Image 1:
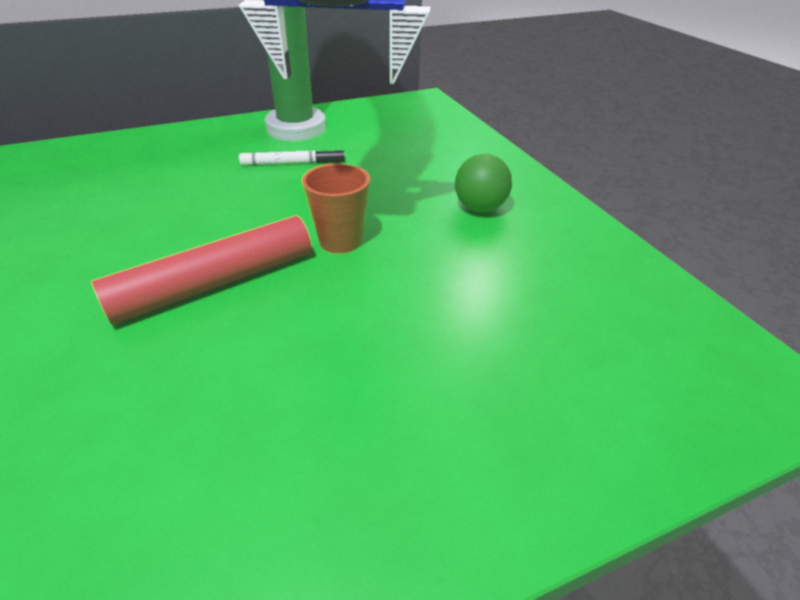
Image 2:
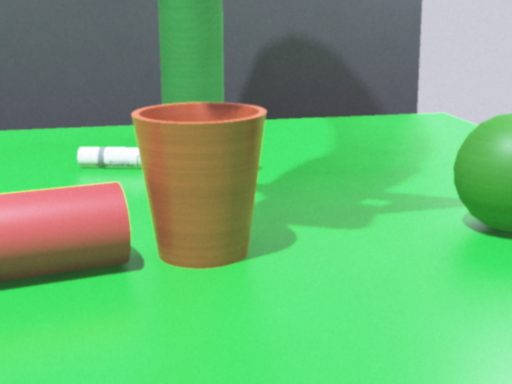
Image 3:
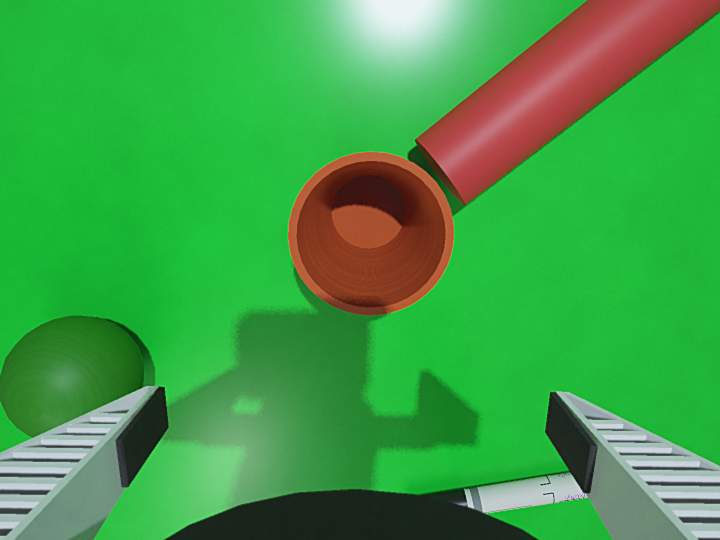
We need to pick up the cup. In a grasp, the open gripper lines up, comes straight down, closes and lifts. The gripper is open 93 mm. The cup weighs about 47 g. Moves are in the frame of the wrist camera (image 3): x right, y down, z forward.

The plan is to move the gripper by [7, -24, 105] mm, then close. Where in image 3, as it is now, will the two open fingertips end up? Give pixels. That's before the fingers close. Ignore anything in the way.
[272, 290] and [473, 293]

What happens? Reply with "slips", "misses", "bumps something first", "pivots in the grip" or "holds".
slips

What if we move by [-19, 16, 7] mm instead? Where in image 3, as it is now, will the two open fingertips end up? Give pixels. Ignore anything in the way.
[103, 460] and [461, 465]

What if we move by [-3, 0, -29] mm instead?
[89, 450] and [590, 457]
